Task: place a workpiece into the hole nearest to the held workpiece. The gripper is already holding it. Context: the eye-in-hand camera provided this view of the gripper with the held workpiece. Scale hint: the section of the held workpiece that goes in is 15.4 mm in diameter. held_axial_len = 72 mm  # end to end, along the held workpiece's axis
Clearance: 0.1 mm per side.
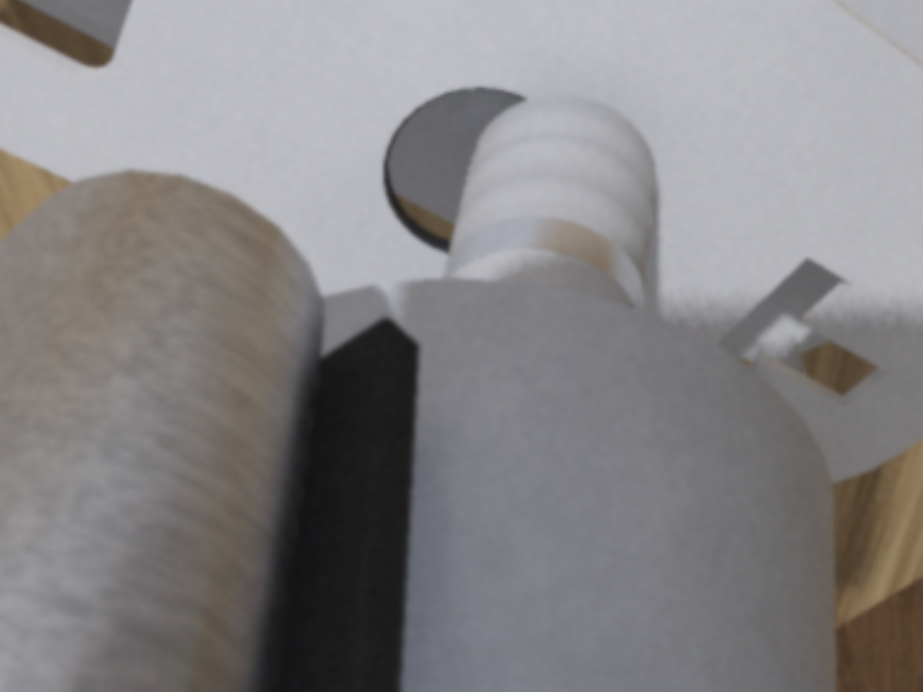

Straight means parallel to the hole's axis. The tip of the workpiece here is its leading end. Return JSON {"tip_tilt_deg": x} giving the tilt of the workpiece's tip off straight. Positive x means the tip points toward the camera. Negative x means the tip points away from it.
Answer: {"tip_tilt_deg": 6}
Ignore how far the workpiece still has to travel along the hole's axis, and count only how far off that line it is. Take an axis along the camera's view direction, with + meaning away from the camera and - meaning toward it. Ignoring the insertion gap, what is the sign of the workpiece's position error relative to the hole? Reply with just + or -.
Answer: -
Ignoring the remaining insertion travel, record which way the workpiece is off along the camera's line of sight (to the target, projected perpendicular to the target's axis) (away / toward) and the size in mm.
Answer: Toward, 1 mm
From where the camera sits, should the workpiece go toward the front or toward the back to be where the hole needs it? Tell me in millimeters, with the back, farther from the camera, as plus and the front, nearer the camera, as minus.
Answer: +1 mm
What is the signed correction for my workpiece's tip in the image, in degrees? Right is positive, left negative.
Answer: -9°
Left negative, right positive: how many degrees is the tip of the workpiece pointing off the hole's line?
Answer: 9°
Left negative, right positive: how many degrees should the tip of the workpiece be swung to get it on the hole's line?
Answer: -9°
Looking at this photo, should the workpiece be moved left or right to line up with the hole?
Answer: It should be moved left.
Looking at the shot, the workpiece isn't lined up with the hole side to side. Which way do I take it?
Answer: Left
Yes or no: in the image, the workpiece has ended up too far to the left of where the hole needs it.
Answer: No
